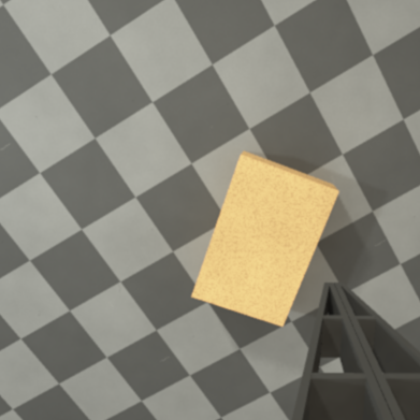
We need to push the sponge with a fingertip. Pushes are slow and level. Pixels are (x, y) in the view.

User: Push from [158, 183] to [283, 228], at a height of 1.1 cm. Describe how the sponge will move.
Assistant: It slides, and turns clockwise by about 25° (seen from above).
